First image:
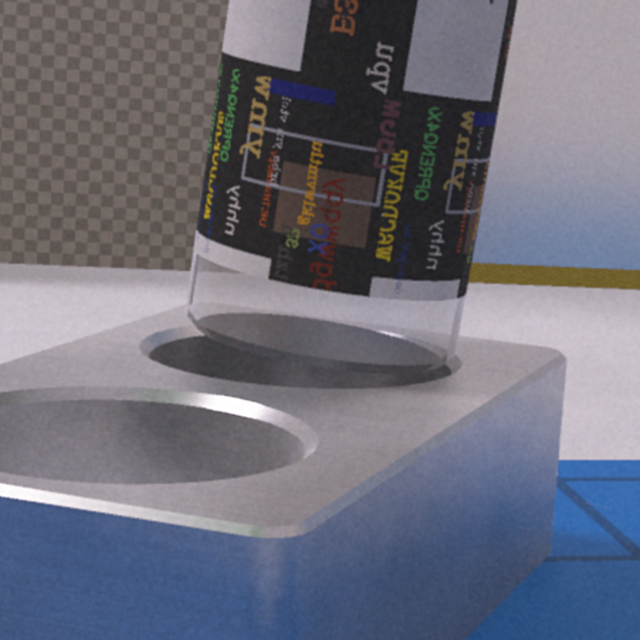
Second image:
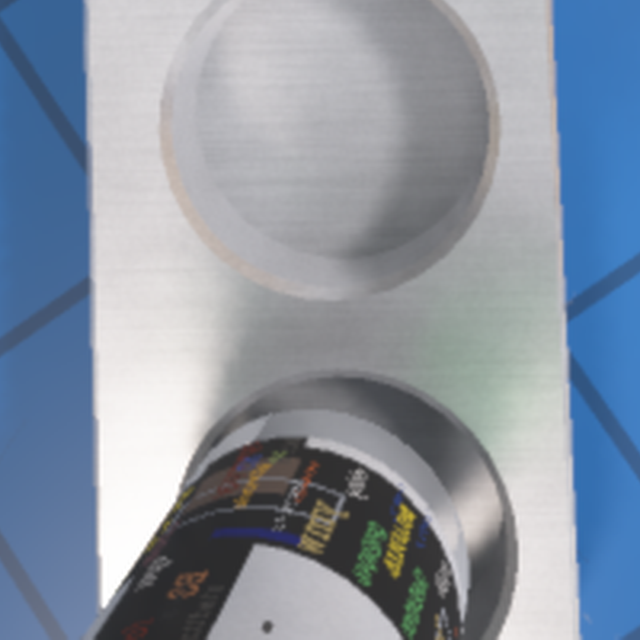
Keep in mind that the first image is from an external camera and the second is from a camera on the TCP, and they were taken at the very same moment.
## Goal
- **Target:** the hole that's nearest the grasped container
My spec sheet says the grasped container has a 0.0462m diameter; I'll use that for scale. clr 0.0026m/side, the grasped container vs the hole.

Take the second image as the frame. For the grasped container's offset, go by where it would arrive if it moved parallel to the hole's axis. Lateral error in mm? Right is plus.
-3.0 mm
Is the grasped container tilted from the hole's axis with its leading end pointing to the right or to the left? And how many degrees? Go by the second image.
4.4 degrees right
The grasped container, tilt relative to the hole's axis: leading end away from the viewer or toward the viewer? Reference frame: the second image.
Toward
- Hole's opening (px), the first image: [302, 352]
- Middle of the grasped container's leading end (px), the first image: [319, 342]
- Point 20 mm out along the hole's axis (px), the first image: [308, 236]
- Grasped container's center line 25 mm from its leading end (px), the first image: [342, 197]
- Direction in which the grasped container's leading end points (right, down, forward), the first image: [-0.18, 0.96, 0.21]
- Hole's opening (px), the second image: [342, 547]
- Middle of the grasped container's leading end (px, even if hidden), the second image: [321, 554]
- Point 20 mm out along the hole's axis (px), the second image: [329, 609]
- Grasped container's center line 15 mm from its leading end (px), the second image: [301, 604]
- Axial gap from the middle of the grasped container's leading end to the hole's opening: 2.2 mm
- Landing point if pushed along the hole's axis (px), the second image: [322, 547]
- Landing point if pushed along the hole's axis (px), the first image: [319, 354]
